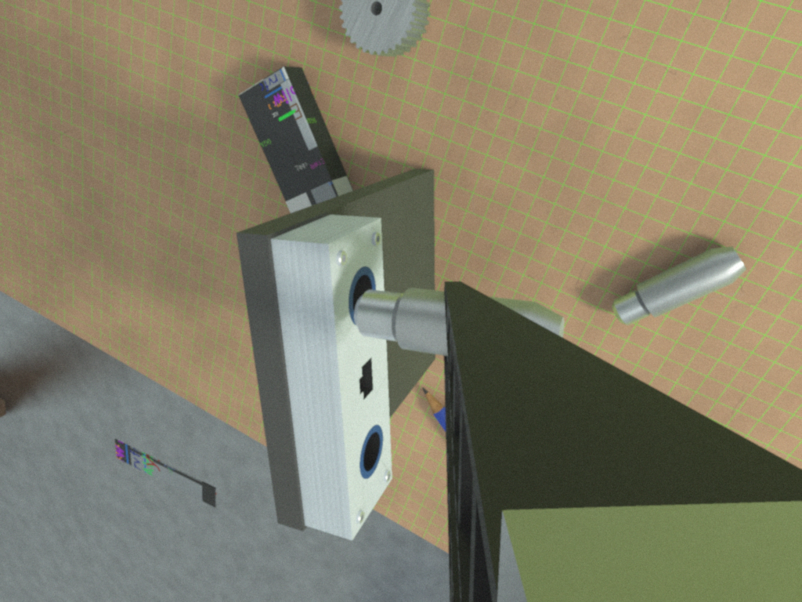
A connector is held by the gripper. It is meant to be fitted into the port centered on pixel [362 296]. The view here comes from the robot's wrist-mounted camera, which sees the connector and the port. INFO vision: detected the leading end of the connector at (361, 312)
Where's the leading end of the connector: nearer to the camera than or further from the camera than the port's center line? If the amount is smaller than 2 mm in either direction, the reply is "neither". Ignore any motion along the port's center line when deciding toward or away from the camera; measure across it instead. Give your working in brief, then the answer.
Tip at (361, 312), port at (362, 296)
Gap along the axis ≈ 8.1 mm
Pushed straight in, it lands at (336, 308)
Its miss has a component of 24.4 px nearer to the camera
Scale that way ≈ 1.54 px/mm
Offset = 24.4 / 1.54 = 15.8 mm
So: nearer

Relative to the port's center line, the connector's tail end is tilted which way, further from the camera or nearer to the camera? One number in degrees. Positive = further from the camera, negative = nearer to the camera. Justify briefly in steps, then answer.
If it were straight, the connector would be seen about 64° from end-on
It's seen about 64° from end-on
Its tail end leans 64 - 64 = 0°
So: 0
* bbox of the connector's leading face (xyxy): [354, 295, 369, 328]
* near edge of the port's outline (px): (352, 294)
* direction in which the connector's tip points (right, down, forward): [-0.92, -0.11, 0.38]
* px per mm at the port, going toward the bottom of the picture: 3.2
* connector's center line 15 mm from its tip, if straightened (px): (411, 319)
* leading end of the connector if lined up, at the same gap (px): (386, 299)
